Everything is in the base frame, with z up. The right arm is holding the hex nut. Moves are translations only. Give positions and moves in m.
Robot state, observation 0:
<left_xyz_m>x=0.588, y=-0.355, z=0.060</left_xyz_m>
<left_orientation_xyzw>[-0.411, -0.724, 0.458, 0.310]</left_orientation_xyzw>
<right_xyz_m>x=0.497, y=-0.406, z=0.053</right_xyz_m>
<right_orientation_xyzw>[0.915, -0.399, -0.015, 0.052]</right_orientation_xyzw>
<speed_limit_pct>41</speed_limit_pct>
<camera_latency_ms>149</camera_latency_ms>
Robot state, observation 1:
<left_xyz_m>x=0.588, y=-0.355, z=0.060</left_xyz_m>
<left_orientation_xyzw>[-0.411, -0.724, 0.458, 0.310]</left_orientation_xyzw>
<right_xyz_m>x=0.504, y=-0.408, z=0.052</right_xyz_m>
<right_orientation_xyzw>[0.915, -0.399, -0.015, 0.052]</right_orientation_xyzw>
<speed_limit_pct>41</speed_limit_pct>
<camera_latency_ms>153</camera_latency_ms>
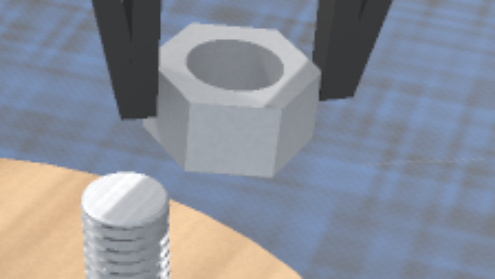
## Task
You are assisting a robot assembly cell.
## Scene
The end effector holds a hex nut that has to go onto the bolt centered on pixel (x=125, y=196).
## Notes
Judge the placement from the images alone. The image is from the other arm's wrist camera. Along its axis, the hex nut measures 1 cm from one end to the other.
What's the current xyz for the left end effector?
x=0.588, y=-0.355, z=0.060
